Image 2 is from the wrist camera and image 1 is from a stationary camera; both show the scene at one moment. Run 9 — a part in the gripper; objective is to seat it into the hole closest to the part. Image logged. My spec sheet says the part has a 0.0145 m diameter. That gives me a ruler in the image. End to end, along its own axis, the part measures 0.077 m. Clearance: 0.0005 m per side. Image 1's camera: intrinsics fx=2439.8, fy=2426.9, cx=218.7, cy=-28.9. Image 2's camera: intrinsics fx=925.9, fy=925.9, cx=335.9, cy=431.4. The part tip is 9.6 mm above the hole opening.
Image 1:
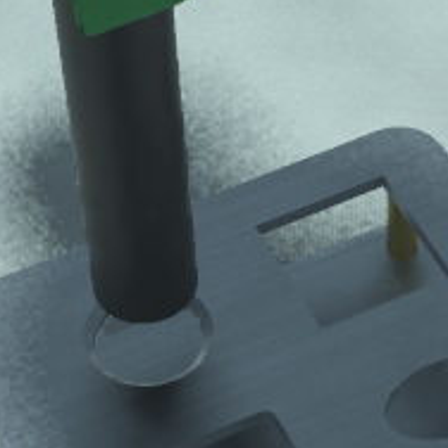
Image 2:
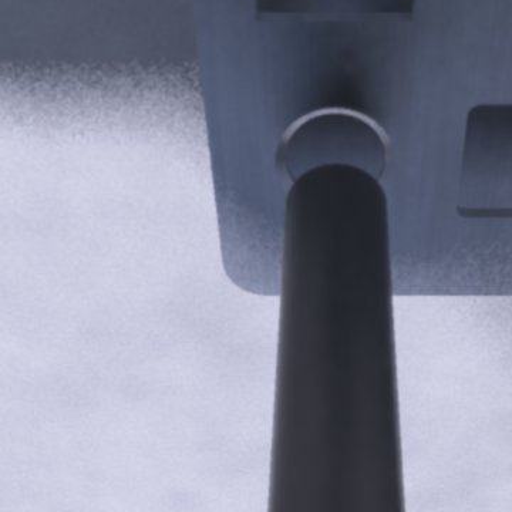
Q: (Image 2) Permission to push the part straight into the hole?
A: Yes. It's lined up and straight, so slide it straight in.
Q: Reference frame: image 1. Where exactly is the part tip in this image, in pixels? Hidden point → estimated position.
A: (146, 290)
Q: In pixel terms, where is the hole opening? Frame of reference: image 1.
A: (148, 333)
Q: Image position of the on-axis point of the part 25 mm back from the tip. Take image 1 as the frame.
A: (132, 172)
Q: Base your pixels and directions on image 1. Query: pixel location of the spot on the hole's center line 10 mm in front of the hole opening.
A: (143, 288)
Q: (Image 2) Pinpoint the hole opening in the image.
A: (335, 163)
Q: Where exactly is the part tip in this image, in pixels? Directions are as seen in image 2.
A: (336, 199)
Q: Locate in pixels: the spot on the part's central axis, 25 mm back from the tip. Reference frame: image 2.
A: (336, 316)
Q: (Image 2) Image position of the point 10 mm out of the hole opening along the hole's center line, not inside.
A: (335, 202)
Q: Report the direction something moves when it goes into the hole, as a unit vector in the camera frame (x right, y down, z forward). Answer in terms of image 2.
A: [0.00, -0.75, 0.66]
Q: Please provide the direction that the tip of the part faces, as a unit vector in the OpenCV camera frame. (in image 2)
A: [0.00, -0.76, 0.65]
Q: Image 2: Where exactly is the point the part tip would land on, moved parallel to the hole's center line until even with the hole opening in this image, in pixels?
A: (336, 162)
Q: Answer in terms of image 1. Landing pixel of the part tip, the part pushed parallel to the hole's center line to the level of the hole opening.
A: (150, 333)
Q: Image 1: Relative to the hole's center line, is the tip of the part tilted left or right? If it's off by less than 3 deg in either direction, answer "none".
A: none
